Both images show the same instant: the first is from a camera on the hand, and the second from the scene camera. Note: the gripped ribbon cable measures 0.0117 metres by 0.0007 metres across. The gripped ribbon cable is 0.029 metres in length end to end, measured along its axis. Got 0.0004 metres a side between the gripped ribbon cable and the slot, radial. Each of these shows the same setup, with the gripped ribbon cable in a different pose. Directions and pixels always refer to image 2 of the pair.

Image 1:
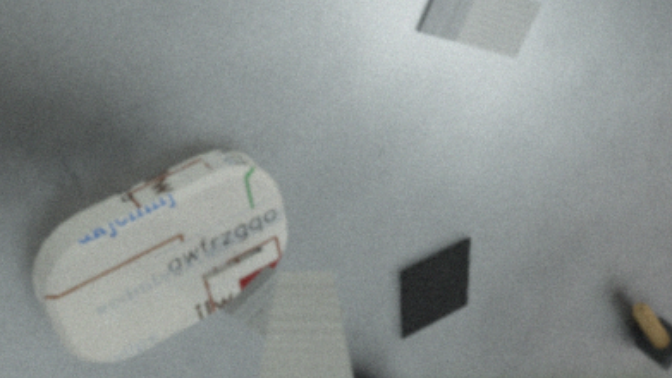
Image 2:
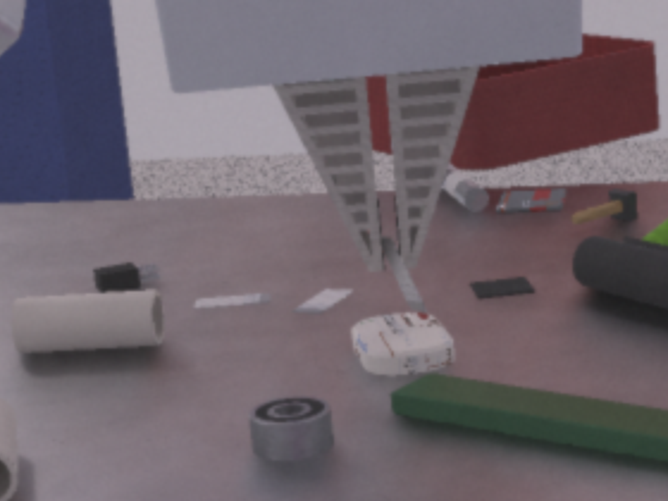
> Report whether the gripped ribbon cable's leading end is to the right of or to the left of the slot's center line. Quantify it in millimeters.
3.5 mm right

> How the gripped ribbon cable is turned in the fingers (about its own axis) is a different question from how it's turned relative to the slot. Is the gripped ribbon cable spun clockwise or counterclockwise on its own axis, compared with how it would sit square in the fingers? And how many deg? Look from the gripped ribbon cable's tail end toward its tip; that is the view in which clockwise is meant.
26° counterclockwise
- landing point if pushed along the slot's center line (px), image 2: (419, 320)

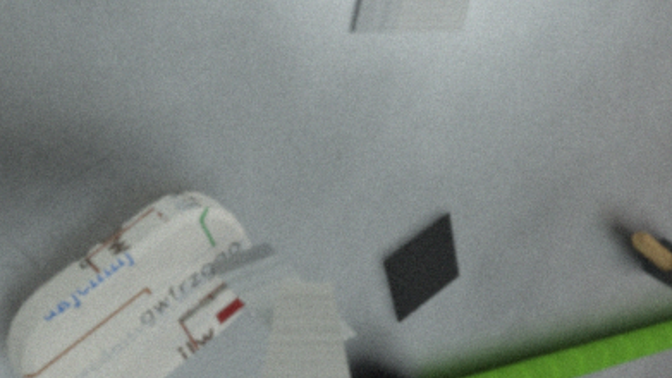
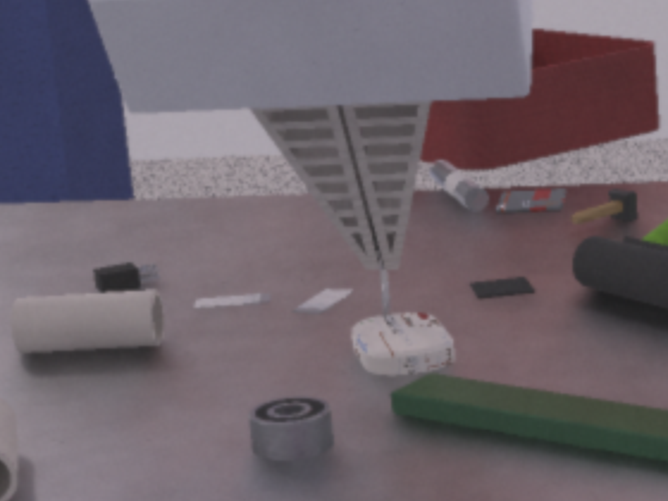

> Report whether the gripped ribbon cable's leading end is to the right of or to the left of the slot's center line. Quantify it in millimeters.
7.5 mm left

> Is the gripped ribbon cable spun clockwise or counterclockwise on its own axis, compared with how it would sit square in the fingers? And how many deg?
0°
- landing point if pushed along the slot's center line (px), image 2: (387, 316)

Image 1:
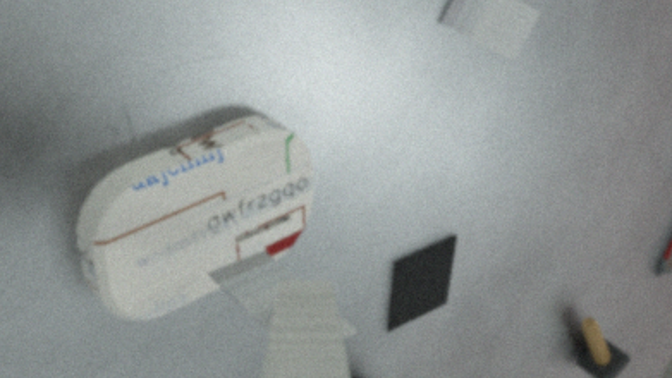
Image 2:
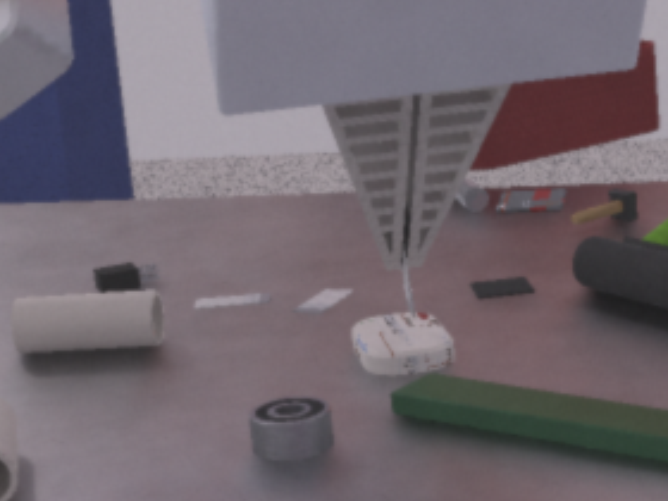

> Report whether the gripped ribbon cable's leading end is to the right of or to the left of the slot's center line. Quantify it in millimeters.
1.0 mm right

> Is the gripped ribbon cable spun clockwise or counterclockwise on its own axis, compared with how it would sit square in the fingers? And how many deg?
0°
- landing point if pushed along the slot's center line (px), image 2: (413, 329)
